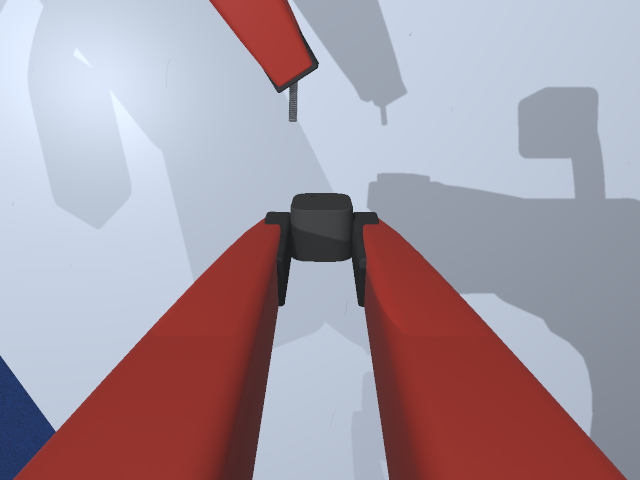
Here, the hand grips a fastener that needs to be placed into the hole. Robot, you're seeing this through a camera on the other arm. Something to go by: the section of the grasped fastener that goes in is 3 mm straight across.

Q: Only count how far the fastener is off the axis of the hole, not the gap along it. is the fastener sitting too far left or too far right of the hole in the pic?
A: too far left
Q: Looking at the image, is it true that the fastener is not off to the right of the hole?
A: Yes
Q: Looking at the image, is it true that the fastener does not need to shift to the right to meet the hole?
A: No
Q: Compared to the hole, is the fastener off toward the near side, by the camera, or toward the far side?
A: Toward the near side, 3 mm.
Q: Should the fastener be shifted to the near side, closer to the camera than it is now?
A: No
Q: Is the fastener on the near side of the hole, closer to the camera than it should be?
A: Yes
